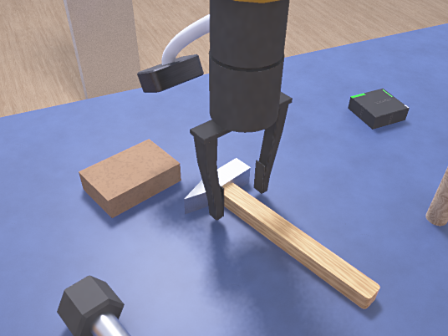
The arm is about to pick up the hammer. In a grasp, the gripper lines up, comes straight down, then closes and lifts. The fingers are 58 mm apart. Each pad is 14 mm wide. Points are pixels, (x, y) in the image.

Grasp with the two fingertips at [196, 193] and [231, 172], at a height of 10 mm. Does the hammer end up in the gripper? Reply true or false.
false
